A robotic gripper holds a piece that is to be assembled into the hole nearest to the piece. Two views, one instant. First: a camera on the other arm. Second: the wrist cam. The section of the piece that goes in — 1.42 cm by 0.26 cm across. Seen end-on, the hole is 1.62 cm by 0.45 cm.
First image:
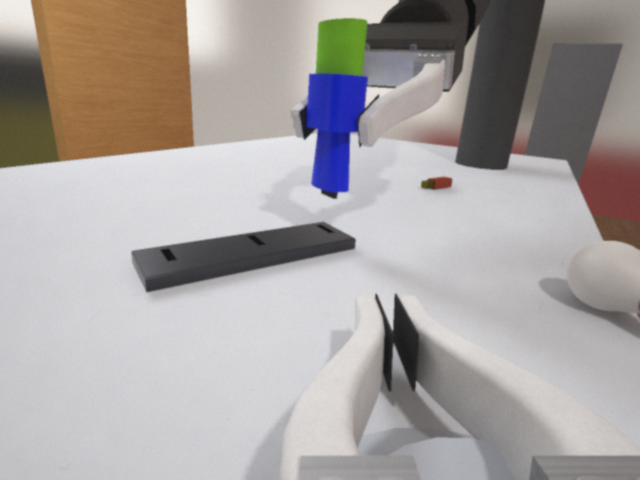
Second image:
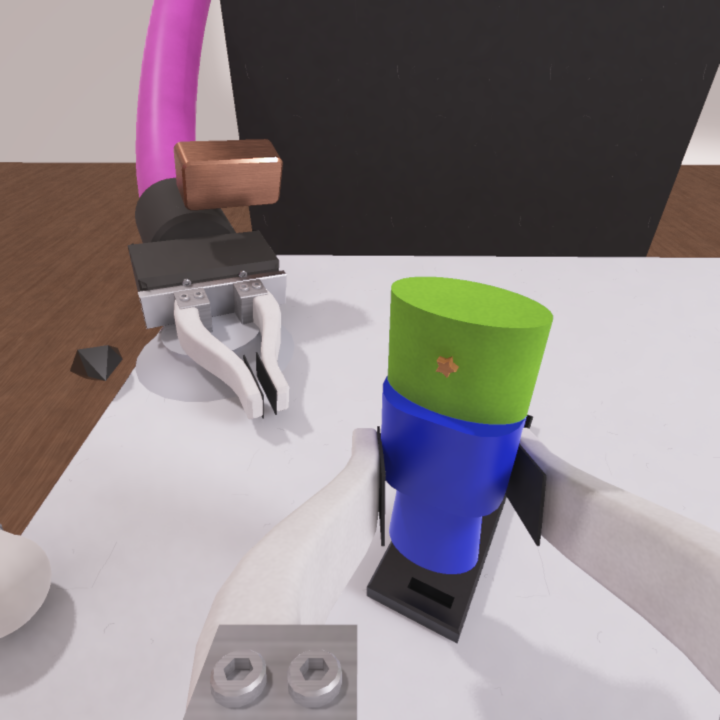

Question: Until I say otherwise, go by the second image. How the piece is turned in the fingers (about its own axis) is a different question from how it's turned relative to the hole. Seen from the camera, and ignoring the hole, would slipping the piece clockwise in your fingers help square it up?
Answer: No
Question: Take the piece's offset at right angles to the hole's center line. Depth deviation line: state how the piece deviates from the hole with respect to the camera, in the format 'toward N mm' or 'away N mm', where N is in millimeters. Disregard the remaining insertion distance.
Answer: away 1.3 mm
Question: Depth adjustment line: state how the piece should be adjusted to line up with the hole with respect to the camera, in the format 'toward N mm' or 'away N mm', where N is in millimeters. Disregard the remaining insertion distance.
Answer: toward 1.3 mm
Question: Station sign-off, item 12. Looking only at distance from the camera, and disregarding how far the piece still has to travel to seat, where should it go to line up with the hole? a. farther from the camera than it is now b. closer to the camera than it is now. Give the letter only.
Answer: b
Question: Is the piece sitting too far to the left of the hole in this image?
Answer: Yes
